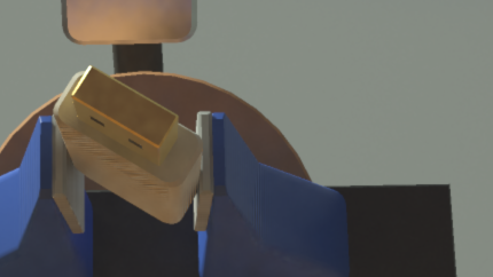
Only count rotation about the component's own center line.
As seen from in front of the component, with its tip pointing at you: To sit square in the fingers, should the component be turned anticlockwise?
Yes

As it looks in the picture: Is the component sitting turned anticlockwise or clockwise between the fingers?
Clockwise

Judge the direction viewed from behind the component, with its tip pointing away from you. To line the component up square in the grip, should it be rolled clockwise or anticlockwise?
Clockwise
